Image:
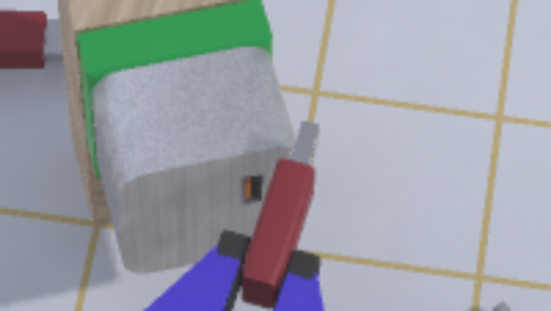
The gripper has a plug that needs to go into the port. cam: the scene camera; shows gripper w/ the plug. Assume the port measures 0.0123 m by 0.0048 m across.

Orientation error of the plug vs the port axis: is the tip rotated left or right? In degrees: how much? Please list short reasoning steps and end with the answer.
Tip at (309, 134)
30 mm back along its center line: (274, 242)
If it were straight, that would be at (342, 241)
The difference has a component of 65.3 px left
At about 4.35 px/mm, that's 65.3 / 4.35 = 15.0 mm
Its rear end leans asin(15.0 / 30) = 30° that way, so its tip points right
Answer: right, 30°
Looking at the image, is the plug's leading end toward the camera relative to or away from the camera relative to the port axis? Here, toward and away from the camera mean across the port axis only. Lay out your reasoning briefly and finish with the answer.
Tip at (309, 134), port at (252, 189)
Gap along the axis ≈ 2.6 mm
Pushed straight in, it lands at (306, 125)
Its miss has a component of 45.6 px toward the camera
Scale that way ≈ 2.14 px/mm
Offset = 45.6 / 2.14 = 21.3 mm
Answer: toward
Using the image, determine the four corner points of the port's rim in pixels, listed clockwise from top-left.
(243, 178), (262, 174), (262, 200), (243, 204)
